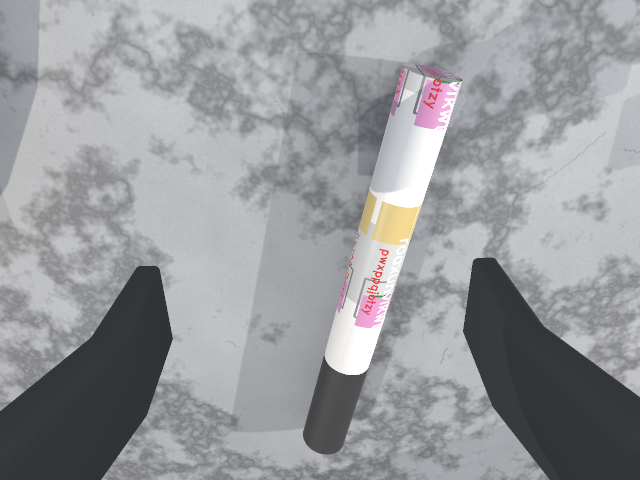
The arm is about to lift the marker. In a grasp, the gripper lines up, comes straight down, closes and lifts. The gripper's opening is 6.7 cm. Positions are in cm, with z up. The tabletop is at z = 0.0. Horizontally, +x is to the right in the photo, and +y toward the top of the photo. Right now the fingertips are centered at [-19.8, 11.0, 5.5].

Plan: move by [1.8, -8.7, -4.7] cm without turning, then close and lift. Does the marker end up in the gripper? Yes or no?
Yes

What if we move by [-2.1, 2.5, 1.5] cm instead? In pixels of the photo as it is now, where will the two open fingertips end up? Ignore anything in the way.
[6, 243] and [389, 234]

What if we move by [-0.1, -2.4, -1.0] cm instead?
[183, 357] and [442, 350]

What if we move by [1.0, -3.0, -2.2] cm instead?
[232, 345] and [467, 339]
